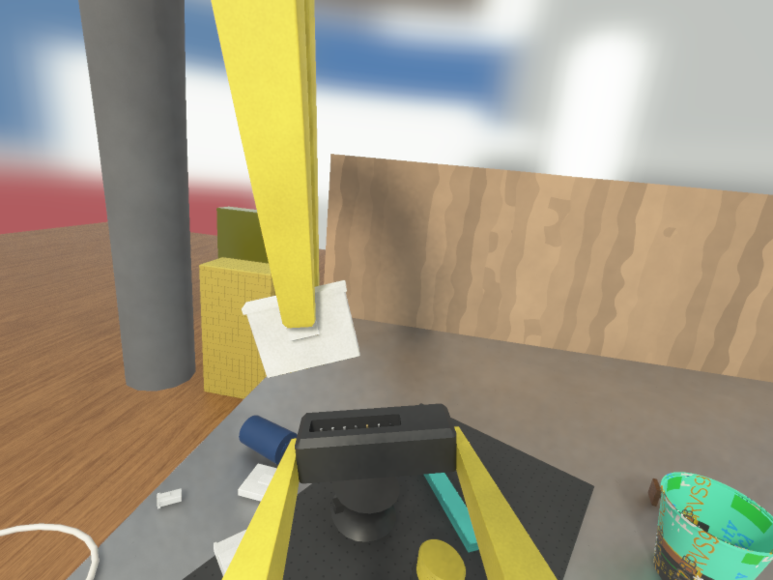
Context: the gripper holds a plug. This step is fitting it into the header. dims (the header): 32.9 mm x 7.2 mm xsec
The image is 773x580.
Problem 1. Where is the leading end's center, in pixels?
[314, 363]
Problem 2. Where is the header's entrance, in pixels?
[355, 422]
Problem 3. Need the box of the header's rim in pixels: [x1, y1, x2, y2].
[308, 413, 401, 432]
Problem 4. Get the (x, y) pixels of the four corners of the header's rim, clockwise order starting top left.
[311, 420], [399, 413], [401, 425], [308, 432]
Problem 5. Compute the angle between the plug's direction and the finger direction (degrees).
9
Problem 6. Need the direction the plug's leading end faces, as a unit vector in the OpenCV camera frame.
[0.19, 0.93, 0.30]
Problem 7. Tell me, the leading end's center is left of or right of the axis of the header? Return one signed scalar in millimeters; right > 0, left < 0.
-13
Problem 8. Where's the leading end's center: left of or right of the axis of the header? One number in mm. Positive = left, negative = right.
13
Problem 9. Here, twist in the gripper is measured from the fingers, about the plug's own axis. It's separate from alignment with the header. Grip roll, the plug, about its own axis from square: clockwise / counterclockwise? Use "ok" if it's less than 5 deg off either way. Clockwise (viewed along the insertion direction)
ok
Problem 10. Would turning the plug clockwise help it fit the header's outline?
Yes.
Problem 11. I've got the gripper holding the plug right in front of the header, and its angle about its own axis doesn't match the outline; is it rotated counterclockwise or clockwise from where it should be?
It's rotated 4° counterclockwise from where it should be.
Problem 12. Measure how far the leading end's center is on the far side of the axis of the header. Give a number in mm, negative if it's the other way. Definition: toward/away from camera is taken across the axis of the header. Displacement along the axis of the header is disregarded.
3
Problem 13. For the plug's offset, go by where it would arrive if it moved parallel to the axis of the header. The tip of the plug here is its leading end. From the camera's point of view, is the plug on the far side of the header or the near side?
The far side
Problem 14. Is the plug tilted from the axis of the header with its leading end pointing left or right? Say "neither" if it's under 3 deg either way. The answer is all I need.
right
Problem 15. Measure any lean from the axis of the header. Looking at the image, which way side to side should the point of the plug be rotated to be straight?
Left
